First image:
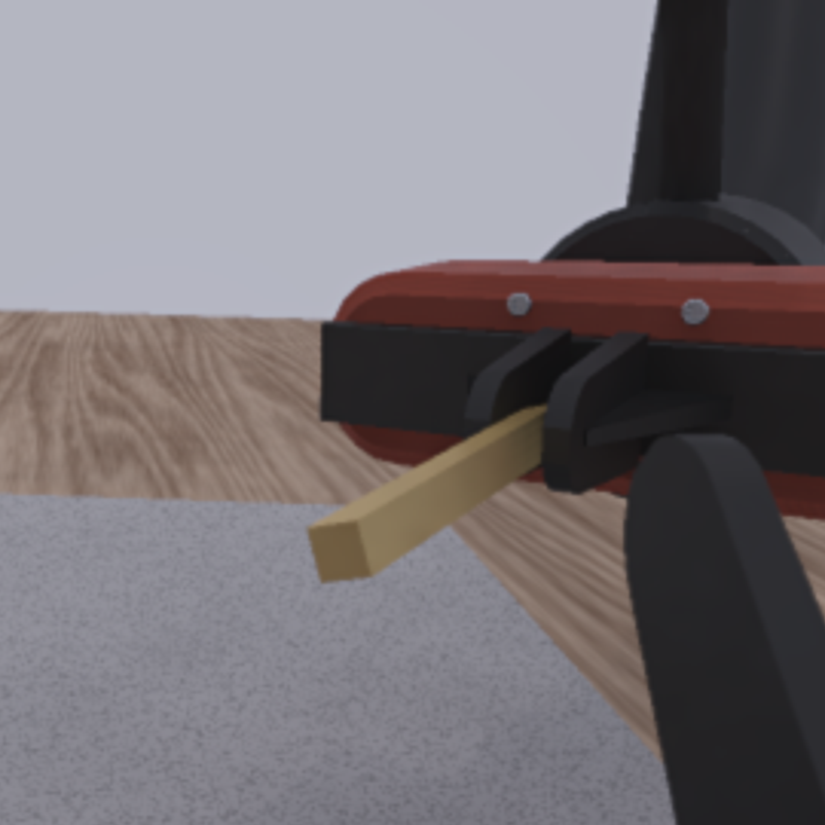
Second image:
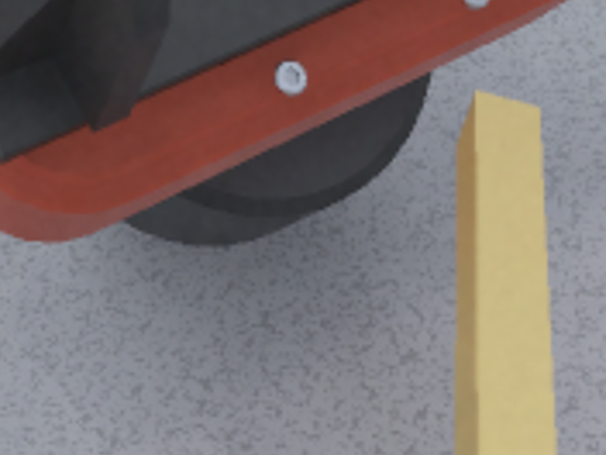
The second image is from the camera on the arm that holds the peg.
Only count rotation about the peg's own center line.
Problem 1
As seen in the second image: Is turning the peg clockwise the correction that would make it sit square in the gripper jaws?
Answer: No

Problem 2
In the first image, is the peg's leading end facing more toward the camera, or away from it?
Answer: Toward

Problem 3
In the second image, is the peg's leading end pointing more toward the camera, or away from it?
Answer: Away
